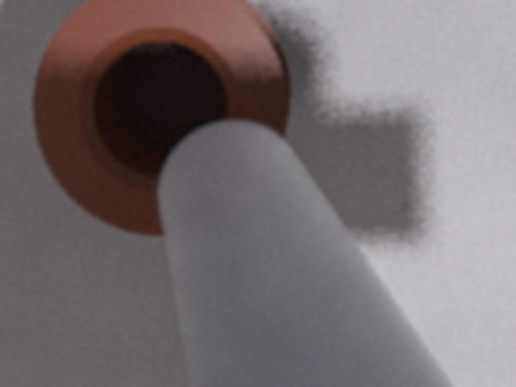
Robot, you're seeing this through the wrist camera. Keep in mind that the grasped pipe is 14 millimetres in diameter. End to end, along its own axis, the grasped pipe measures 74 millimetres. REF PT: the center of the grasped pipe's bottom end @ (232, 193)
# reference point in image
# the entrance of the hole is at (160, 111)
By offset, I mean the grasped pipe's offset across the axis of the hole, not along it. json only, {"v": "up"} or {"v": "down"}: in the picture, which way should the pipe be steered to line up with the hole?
{"v": "up"}
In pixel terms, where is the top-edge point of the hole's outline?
(159, 40)
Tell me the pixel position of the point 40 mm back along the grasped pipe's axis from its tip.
(300, 360)
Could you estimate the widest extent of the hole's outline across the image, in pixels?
139 px
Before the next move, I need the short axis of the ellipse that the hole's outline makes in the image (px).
136 px
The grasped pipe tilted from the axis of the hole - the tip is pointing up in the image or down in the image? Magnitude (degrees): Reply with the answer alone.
Up, 7°
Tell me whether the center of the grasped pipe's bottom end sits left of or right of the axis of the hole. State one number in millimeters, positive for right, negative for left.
+7.4
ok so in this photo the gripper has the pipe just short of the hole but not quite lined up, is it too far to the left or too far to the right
too far to the right
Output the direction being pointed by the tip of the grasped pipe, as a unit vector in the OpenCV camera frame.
[-0.10, -0.34, 0.93]
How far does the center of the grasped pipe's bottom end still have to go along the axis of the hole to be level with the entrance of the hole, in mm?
Can't tell exactly from nearly end-on: about 3 to 16 mm. A side view would help.
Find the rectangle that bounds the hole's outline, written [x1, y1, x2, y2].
[92, 40, 228, 179]
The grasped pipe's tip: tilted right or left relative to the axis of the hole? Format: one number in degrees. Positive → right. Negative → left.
-5
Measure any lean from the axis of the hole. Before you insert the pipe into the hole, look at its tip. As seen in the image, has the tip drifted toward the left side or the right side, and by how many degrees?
The left side, 5 degrees
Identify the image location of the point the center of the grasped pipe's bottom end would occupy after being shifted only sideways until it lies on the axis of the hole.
(153, 121)
